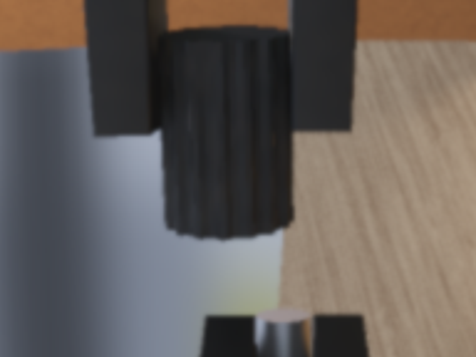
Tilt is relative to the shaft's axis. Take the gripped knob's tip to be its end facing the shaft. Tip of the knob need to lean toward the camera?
Yes
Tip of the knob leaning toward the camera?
No
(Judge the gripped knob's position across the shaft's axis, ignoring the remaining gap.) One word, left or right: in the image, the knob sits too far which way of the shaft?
left
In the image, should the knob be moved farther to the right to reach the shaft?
Yes
